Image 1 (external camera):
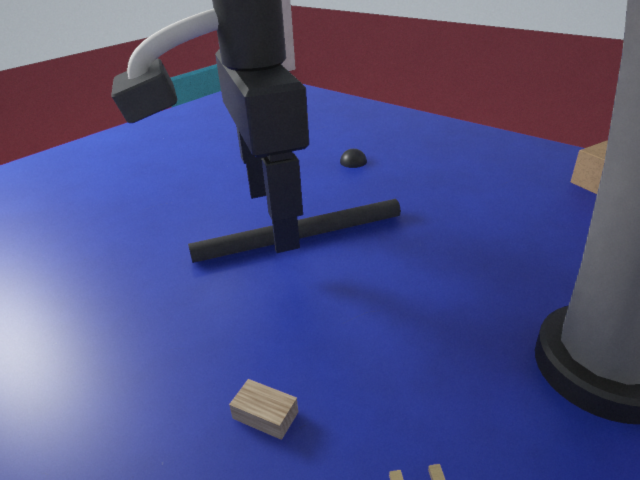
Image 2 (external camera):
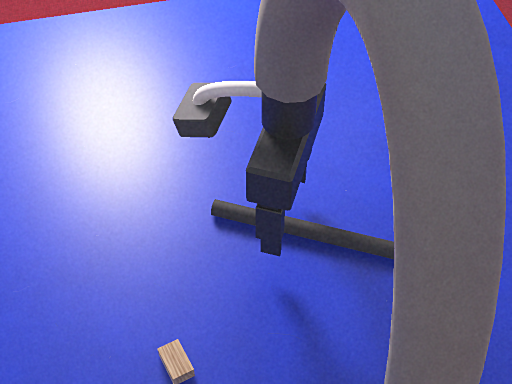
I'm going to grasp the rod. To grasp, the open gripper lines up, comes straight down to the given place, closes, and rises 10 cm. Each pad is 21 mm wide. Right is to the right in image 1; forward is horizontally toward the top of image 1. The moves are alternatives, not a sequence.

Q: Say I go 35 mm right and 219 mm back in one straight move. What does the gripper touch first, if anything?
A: Nothing

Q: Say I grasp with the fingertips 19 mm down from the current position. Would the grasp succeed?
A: Yes

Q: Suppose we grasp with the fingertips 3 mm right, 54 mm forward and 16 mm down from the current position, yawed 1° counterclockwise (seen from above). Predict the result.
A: A finger hits the rod on the way in.

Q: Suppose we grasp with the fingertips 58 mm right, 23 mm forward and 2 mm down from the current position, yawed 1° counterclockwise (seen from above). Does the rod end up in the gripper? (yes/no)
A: no

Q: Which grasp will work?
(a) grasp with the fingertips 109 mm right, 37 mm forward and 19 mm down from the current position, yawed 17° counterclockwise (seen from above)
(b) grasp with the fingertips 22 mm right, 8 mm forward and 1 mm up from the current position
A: (a)

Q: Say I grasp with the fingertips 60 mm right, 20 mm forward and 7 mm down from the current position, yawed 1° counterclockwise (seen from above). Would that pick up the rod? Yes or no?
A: No

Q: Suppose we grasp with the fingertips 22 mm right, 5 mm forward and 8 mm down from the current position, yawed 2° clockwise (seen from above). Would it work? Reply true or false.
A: false

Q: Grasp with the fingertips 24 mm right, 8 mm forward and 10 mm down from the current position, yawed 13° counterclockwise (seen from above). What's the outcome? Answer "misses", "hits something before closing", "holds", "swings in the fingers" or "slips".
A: slips
